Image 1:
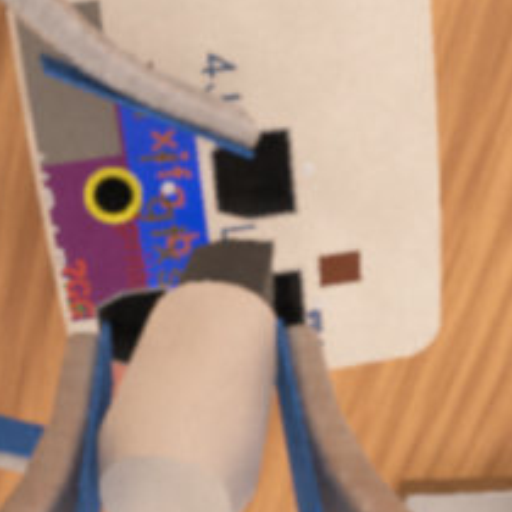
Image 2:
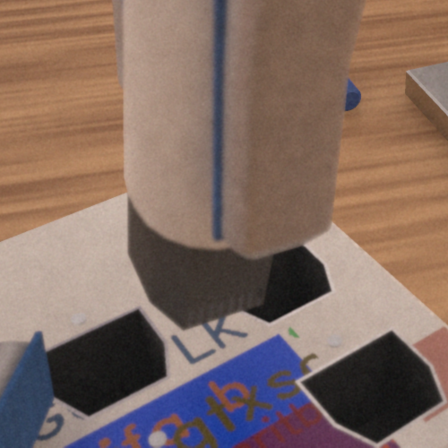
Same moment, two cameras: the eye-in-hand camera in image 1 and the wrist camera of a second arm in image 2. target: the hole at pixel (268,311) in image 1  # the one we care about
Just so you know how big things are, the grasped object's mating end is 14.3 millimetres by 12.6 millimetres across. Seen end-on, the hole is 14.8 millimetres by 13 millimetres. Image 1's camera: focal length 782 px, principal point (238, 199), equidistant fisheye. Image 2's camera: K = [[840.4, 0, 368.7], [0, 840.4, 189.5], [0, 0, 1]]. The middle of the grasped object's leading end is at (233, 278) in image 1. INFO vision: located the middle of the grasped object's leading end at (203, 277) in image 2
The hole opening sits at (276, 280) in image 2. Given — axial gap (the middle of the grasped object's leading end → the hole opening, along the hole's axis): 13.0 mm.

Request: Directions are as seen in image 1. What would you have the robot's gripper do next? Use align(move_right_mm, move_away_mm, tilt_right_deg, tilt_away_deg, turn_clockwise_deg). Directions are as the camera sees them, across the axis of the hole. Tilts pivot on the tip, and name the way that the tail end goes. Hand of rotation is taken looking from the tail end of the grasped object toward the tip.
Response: align(4.2, 14.1, 14, -1, -7)
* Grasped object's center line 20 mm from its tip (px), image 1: (211, 348)
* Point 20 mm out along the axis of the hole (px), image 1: (285, 367)
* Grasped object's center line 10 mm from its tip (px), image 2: (209, 225)
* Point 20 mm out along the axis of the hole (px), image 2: (267, 168)
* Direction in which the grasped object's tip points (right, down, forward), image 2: [-0.21, 0.66, 0.72]
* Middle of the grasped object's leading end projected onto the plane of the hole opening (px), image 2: (214, 349)
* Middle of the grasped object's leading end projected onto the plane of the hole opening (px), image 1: (226, 247)
